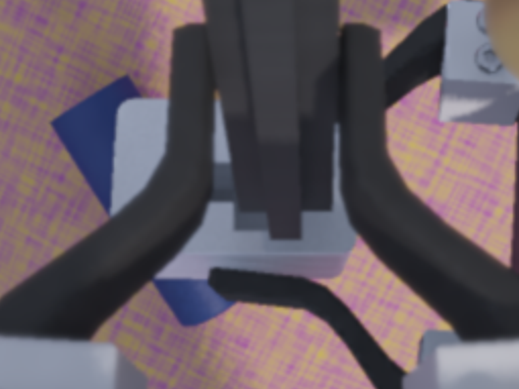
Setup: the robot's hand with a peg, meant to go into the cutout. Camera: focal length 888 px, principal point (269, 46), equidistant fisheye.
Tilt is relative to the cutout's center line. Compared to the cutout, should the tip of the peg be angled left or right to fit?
Left.
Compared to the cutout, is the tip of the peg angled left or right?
Right.
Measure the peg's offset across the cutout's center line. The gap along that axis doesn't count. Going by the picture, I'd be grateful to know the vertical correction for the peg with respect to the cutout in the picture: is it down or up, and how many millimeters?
Up, 4.7 mm
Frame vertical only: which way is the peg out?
Toward the bottom
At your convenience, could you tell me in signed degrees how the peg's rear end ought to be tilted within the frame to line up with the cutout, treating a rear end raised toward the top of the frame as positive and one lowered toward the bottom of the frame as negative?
-11°
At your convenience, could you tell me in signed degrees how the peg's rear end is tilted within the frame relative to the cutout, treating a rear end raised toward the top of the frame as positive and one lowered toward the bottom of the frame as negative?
+11°
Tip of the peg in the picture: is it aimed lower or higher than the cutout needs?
lower
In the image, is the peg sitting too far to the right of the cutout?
Yes
